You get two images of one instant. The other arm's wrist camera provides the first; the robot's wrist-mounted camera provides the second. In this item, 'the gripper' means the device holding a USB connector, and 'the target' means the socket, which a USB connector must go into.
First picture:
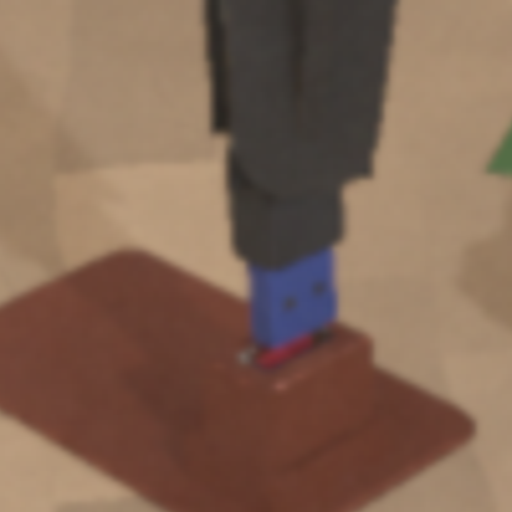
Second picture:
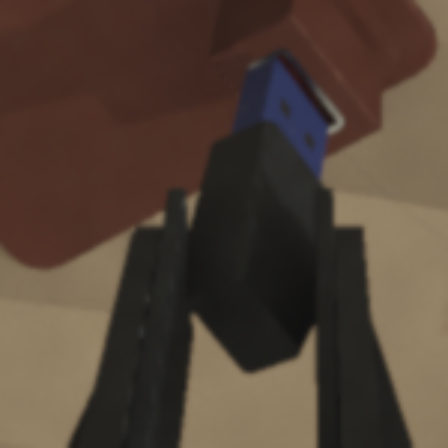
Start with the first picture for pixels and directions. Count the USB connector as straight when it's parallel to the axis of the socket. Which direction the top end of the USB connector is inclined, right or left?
It is inclined to the left.

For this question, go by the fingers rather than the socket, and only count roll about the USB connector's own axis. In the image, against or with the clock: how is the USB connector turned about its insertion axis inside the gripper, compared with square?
against the clock

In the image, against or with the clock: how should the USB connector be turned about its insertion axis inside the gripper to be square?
with the clock

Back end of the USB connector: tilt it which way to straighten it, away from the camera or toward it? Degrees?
Toward the camera, 4°

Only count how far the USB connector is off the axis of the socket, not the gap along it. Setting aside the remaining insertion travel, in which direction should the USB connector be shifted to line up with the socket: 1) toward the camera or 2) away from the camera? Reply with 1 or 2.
1

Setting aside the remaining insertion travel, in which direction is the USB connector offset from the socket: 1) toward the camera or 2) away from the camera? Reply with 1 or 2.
2
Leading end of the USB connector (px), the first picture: (296, 328)
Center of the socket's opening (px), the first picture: (288, 346)
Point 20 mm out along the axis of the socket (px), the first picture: (286, 215)
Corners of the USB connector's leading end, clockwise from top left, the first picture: (251, 340), (316, 308), (339, 317), (274, 350)
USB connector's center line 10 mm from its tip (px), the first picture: (290, 262)
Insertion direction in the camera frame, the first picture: [-0.01, 0.84, 0.55]
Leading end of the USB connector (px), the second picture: (287, 98)
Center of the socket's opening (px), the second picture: (295, 96)
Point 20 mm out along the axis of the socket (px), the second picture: (285, 217)
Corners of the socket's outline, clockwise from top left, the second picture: (251, 70), (283, 52), (339, 122), (308, 139)
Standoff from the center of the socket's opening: 2 mm
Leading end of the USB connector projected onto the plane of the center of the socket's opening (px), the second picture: (288, 87)
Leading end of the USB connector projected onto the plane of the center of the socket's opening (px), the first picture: (296, 341)

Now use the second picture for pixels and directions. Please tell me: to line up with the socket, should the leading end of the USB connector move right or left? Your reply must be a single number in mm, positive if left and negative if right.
-1

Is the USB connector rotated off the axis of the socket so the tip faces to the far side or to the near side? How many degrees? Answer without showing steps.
3 deg to the near side
